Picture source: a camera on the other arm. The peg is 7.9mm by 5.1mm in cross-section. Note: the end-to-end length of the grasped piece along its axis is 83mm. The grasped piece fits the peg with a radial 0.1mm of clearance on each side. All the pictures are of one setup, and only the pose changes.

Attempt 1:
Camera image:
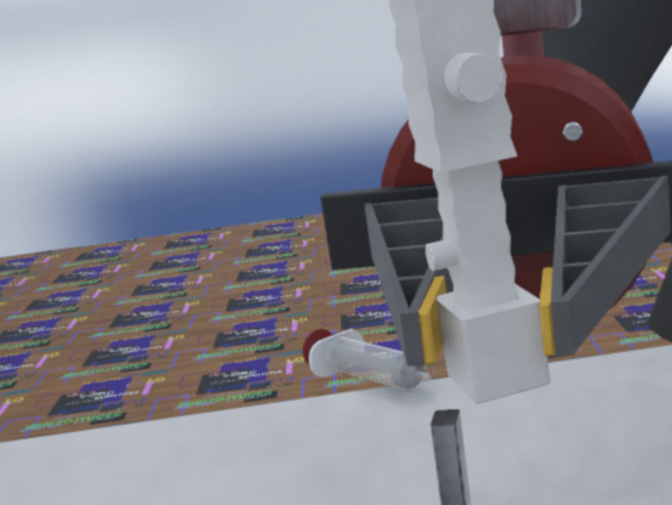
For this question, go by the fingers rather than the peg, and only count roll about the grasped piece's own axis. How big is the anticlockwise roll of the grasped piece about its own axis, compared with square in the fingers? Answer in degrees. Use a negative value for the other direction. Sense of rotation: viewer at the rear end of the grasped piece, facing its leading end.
24

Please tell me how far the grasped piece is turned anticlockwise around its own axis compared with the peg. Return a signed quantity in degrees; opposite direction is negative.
24

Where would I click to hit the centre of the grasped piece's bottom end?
[498, 379]

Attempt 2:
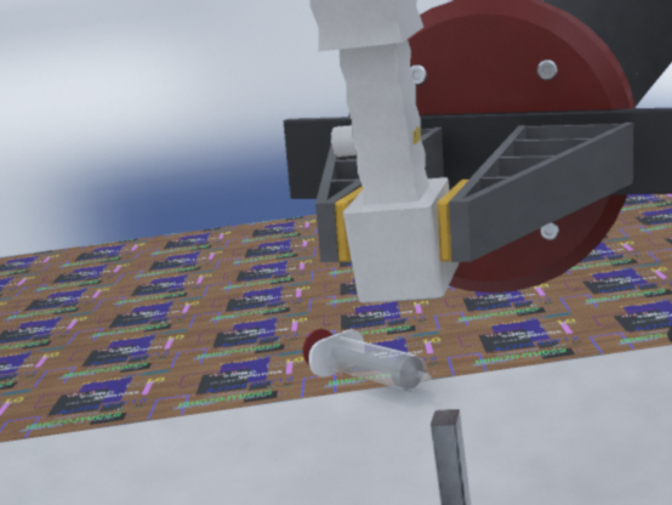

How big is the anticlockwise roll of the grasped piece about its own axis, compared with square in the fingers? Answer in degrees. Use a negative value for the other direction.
0

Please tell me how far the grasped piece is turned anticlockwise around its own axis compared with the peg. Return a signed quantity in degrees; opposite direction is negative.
-4

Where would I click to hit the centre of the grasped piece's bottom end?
[410, 282]
